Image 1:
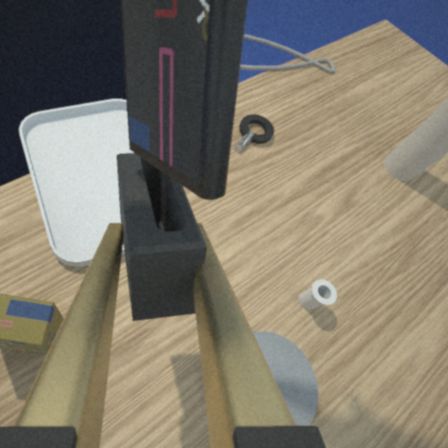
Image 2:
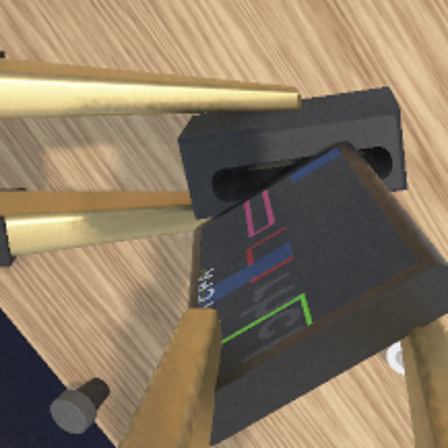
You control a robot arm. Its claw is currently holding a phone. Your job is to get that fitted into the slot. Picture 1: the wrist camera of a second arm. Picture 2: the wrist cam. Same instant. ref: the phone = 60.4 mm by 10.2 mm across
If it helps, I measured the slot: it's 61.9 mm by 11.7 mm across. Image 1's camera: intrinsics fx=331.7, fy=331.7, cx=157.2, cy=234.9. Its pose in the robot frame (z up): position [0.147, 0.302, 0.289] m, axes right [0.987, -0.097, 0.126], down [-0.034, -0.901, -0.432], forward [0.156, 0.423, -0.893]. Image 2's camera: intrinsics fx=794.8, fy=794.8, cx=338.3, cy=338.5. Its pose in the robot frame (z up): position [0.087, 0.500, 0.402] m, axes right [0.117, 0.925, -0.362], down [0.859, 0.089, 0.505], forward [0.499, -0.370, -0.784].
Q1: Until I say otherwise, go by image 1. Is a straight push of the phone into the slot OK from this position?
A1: No. Swing the phone's rear end 2.4° to the right and 6.3° toward the viewer, pivoting on its tip. Roll it 21.2° clockwise, as seen from its rear end. Shift the phone 4.1 mm to the left and 8.2 mm away from the viewer. Then slide it straight in.
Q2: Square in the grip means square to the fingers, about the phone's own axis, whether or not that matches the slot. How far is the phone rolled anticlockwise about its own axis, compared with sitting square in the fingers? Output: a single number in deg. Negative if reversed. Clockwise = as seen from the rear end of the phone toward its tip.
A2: 29.4
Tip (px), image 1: [170, 167]
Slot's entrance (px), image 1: [160, 187]
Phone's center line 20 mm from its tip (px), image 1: [171, 116]
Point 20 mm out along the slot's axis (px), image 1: [161, 145]
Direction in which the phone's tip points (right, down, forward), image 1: [0.01, 0.82, 0.57]
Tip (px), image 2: [275, 197]
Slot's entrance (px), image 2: [301, 174]
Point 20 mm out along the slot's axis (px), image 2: [301, 191]
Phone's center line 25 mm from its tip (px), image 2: [281, 219]
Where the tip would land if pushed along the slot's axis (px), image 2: [277, 185]
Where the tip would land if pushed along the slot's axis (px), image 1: [169, 197]
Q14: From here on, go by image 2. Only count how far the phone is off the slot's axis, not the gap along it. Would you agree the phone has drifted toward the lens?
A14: No
